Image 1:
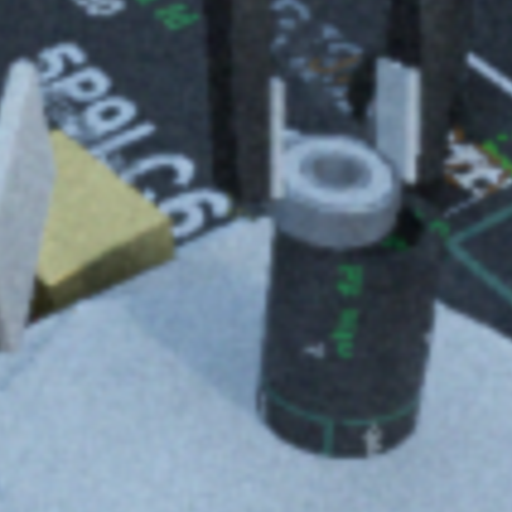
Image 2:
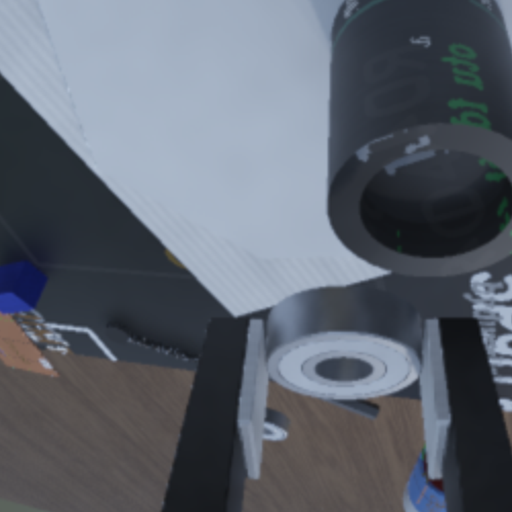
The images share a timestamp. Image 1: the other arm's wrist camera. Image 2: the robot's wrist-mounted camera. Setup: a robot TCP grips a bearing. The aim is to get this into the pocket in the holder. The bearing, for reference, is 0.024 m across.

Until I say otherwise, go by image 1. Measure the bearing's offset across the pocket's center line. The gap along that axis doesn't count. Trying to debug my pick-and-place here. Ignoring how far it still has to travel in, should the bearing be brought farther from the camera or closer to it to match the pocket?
Farther

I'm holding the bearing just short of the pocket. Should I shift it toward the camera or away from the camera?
I should shift it away from the camera.

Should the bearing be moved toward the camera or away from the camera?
away from the camera

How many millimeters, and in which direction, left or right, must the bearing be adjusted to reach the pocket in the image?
6.4 mm, right

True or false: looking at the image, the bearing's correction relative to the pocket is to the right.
True

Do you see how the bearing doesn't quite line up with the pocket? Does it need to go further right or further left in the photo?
It needs to go further right.

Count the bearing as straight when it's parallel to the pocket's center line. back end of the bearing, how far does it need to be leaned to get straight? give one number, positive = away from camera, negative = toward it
+6°

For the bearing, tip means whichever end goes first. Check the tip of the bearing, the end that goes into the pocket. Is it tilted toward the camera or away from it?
Away from it

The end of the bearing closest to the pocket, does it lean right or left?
It leans left.
